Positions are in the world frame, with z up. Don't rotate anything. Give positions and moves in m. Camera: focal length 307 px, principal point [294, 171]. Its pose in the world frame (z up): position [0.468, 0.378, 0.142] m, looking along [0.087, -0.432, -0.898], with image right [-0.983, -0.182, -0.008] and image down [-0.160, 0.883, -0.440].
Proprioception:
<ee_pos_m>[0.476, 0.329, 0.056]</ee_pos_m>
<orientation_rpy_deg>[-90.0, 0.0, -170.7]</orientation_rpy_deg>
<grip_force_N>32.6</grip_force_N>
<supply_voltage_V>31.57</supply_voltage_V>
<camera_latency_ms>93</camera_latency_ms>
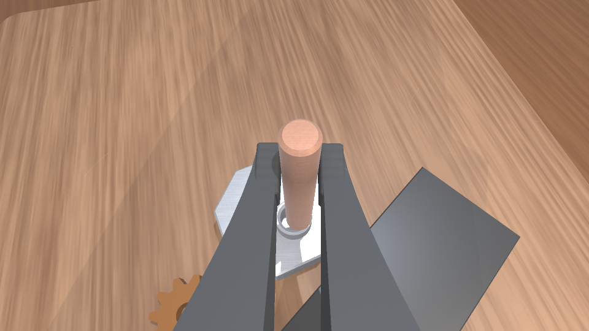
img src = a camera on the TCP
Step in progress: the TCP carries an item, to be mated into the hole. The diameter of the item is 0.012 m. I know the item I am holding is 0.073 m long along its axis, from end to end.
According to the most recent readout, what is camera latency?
93 ms
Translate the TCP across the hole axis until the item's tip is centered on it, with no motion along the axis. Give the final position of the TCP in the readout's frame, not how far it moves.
[0.479, 0.327, 0.056]
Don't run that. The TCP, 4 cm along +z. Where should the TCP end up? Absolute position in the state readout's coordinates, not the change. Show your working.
Now at [0.476, 0.329, 0.056]
Move by [0.000, 0.000, 0.040]
x: 0.476 + 0.000 = 0.476
y: 0.329 + 0.000 = 0.329
z: 0.056 + 0.040 = 0.096
Answer: [0.476, 0.329, 0.096]
